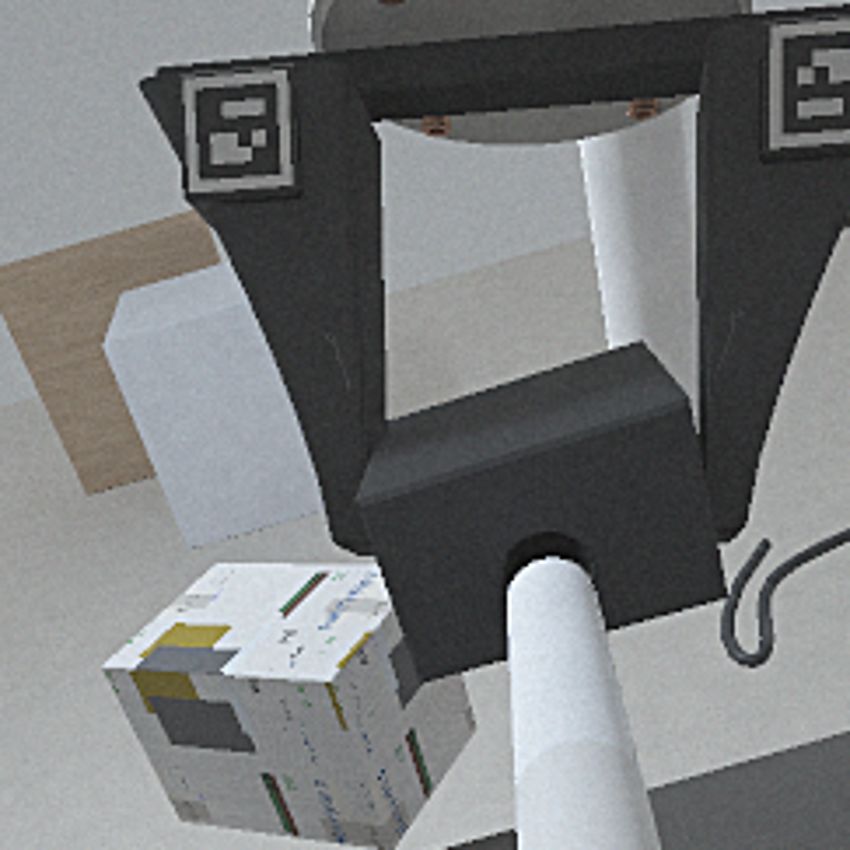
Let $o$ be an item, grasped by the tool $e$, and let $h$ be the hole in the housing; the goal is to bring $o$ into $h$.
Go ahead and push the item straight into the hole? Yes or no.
Yes. It's lined up and straight, so guide it straight in.
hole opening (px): [548, 577]
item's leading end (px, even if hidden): [551, 599]
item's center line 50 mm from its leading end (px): [578, 783]
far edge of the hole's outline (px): [554, 620]
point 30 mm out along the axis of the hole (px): [561, 663]
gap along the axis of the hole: 0.008 m
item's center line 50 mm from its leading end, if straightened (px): [578, 783]
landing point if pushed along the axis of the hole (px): [548, 579]
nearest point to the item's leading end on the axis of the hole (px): [551, 598]
